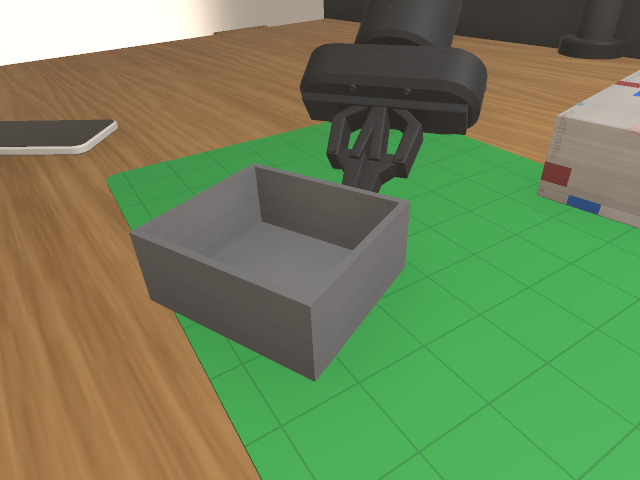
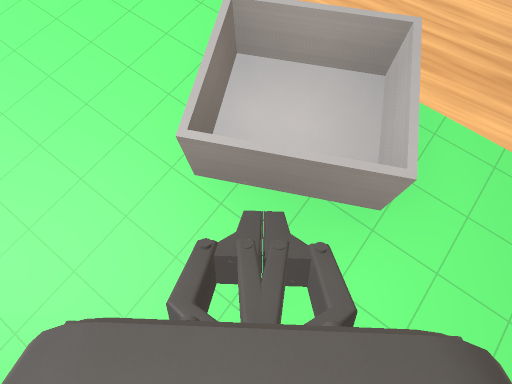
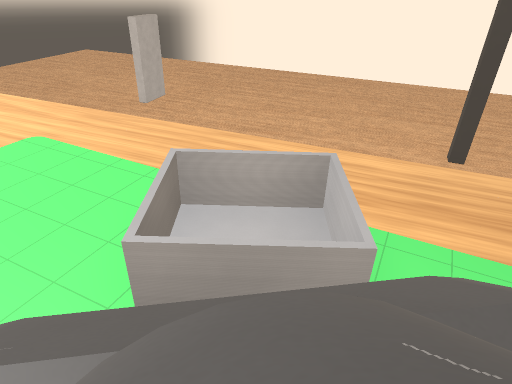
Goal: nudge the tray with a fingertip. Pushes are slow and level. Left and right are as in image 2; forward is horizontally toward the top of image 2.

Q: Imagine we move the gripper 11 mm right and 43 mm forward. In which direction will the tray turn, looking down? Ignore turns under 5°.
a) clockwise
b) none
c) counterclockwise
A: b

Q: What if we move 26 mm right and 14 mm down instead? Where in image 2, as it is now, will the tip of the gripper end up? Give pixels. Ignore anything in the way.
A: (315, 231)
